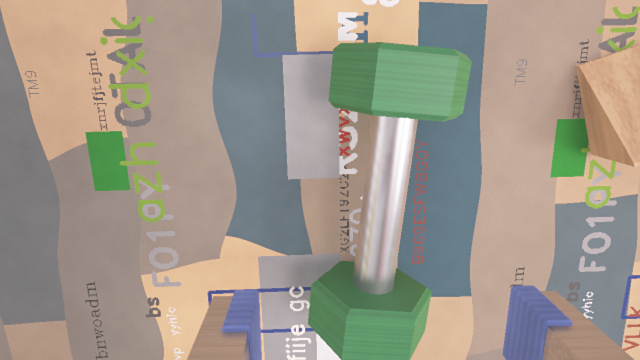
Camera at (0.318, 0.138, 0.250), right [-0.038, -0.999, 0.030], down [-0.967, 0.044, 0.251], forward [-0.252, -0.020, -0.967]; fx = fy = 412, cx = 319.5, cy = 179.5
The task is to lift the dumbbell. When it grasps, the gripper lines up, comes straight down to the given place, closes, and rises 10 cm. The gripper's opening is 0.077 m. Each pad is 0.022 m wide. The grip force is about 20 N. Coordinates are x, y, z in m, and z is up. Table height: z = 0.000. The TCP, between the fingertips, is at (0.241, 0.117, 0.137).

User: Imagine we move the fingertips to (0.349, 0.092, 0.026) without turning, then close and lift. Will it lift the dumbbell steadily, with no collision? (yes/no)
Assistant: no

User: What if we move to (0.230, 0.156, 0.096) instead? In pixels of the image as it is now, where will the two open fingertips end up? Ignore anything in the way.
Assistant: (179, 293) and (366, 290)

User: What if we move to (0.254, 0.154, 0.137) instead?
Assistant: (133, 293) and (389, 289)
